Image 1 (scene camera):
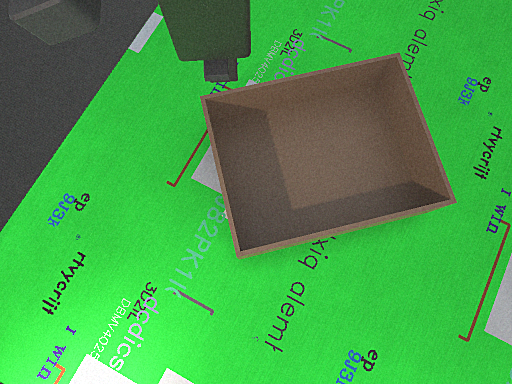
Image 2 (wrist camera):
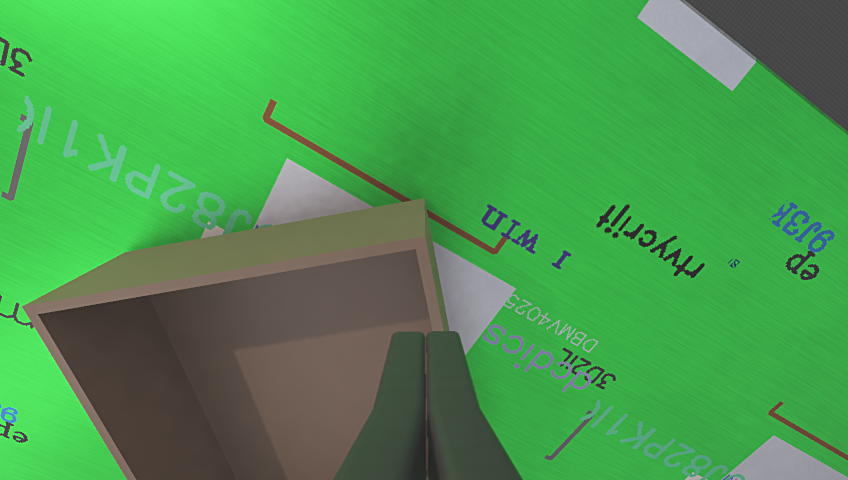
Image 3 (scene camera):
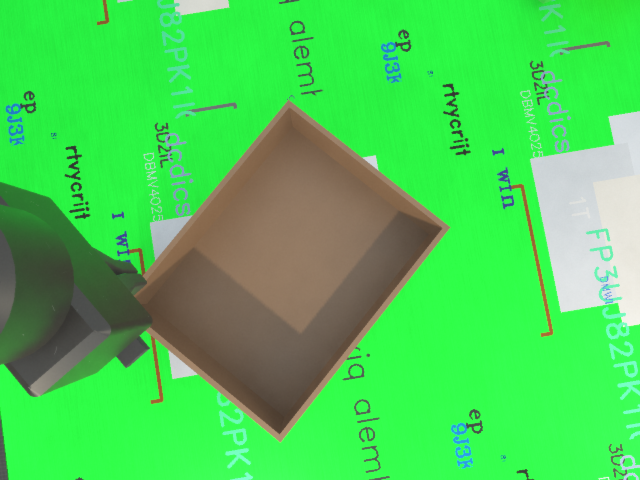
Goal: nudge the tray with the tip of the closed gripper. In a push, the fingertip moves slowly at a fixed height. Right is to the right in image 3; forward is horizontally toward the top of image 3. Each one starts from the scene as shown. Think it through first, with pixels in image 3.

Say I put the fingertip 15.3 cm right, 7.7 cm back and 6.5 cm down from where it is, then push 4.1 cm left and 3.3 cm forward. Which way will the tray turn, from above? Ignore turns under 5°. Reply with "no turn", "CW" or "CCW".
Center of mass: [287, 268]
Path: [359, 388] to [304, 343]
Looking along the push, its line passes 3.5 cm left of the center of mass.
Pushing on the left turns it clockwise.
Answer: CW

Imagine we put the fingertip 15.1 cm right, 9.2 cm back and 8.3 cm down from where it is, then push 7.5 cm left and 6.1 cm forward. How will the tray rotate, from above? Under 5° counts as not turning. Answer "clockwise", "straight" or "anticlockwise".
Center of mass: [287, 268]
Path: [354, 403] to [258, 324]
Looking along the push, its line passes 4.8 cm left of the center of mass.
Pushing on the left turns it clockwise.
Answer: clockwise

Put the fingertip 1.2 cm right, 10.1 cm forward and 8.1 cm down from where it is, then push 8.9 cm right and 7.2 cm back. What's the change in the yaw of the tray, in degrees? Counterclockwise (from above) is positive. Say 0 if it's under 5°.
Center of mass: [287, 268]
Path: [180, 156] to [292, 245]
Looking along the push, its line passes 1.6 cm left of the center of mass.
Pushing on the left turns it clockwise.
Answer: -15

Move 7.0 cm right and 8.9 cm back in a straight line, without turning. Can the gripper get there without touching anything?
Path of the gripper's tip: [125, 284] to [233, 427]
Height above the table: 8.9 cm to 8.9 cm
Nothing is in the way.
Answer: Yes

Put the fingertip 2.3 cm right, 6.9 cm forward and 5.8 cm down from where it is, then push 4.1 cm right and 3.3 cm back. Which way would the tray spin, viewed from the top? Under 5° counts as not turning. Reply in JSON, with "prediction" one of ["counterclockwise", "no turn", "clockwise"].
Center of mass: [287, 268]
Path: [186, 191] to [240, 235]
Looking along the push, its line passes 0.3 cm right of the center of mass.
That leaves almost no lever to turn it.
Answer: {"prediction": "no turn"}

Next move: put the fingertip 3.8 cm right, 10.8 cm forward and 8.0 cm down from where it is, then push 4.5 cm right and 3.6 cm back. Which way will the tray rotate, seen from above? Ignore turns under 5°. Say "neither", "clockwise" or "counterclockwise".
Center of mass: [287, 268]
Path: [213, 148] to [269, 193]
Looking along the push, its line passes 3.7 cm left of the center of mass.
Pushing on the left turns it clockwise.
Answer: clockwise

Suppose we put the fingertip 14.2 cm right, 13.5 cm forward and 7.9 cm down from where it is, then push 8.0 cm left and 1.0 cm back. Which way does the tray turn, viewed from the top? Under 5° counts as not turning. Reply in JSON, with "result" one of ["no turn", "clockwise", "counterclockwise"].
Center of mass: [287, 268]
Path: [343, 113] to [242, 125]
Looking along the push, its line passes 11.8 cm right of the center of mass.
Pushing on the right turns it counterclockwise.
Answer: {"result": "counterclockwise"}

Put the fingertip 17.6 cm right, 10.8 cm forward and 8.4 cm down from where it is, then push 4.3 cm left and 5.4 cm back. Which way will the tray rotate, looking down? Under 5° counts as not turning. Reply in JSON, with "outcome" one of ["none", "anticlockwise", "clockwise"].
Center of mass: [287, 268]
Path: [385, 148] to [331, 215]
The line of the push goes through the center of mass.
That leaves almost no lever to turn it.
Answer: {"outcome": "none"}
